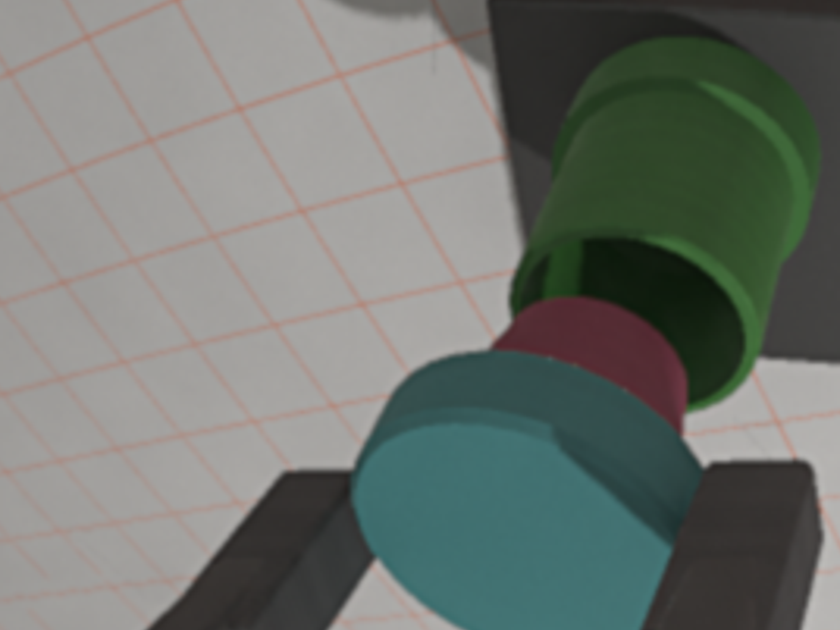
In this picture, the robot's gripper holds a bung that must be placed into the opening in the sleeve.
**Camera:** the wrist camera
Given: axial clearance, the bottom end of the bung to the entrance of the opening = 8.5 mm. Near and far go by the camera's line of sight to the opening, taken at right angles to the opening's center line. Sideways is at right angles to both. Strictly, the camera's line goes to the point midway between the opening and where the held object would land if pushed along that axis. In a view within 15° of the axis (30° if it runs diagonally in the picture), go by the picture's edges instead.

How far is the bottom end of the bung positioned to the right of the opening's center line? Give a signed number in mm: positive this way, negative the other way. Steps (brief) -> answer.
Leading end at (593, 374), opening at (631, 328)
Gap along the axis ≈ 8.5 mm
Pushed straight in, it lands at (612, 319)
Its miss has a component of 20.9 px left
Scale that way ≈ 8.96 px/mm
Offset = 20.9 / 8.96 = 2.3 mm
Answer: -2.3
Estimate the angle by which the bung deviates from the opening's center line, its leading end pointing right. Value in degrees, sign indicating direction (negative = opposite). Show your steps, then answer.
Leading end at (593, 374)
20 mm back along its center line: (534, 514)
If it were straight, that would be at (546, 521)
The difference has a component of 13.3 px left
At about 10.25 px/mm, that's 13.3 / 10.25 = 1.3 mm
Its back end leans asin(1.3 / 20) = 4° that way, so its leading end points right
Answer: 4
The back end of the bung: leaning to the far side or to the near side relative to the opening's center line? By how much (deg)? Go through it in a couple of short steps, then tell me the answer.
Leading end at (593, 374)
20 mm back along its center line: (534, 514)
If it were straight, that would be at (546, 521)
The difference has a component of 2.5 px to the near side
At about 6.12 px/mm, that's 2.5 / 6.12 = 0.4 mm
Its back end leans asin(0.4 / 20) = 1° that way, so its leading end points to the far side
Answer: Near side, 1°
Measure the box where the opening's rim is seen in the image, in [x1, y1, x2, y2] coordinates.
[519, 236, 745, 410]
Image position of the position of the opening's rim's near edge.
(660, 245)
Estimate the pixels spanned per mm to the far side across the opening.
6.4
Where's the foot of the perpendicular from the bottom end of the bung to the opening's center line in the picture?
(613, 383)
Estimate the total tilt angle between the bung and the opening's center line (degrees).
4°
